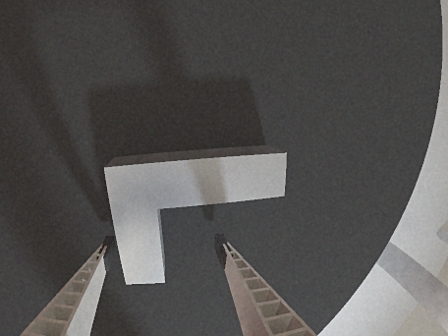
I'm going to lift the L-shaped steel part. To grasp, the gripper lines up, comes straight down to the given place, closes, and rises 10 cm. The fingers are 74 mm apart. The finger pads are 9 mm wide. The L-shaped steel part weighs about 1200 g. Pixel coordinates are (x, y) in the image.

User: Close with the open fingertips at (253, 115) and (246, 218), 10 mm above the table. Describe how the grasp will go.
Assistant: It swings in the fingers, since they grip too far from its center of mass.
